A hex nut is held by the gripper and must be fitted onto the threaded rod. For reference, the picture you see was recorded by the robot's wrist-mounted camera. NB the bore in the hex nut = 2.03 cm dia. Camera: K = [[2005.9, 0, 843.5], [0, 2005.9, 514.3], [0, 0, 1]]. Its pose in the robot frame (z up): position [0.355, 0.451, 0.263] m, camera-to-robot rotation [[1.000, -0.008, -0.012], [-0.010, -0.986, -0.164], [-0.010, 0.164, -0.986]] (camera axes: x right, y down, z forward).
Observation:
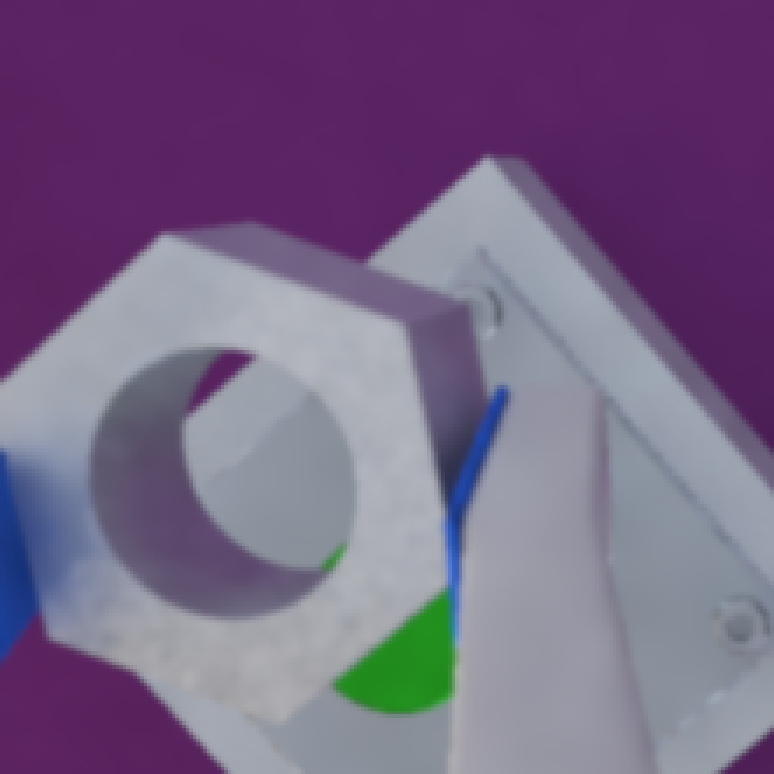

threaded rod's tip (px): [394, 625]
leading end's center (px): [304, 448]
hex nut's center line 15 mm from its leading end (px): [232, 480]
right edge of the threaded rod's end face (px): [482, 626]
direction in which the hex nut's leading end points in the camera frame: [0.09, -0.19, 0.98]
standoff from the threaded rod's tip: 40.5 mm
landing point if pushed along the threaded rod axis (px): [415, 395]
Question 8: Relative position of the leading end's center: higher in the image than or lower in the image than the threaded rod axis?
higher
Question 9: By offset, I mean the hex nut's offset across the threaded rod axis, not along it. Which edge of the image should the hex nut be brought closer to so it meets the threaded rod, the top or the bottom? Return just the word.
bottom
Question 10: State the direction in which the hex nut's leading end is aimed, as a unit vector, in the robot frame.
[0.08, 0.03, -1.00]
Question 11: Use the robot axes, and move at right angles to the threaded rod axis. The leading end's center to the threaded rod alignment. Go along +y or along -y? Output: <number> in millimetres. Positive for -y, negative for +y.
+23.8
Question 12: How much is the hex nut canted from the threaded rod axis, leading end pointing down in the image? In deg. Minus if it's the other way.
-2
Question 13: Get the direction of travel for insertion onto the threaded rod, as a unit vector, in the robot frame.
[0.00, 0.00, -1.00]
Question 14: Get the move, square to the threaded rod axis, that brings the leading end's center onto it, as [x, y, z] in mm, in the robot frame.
[-3.2, -23.8, 0.0]
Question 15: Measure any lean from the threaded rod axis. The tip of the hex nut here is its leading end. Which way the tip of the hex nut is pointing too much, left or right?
It points too much to the right.
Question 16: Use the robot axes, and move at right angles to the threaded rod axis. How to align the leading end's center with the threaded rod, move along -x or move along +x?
-x
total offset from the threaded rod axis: 24.1 mm
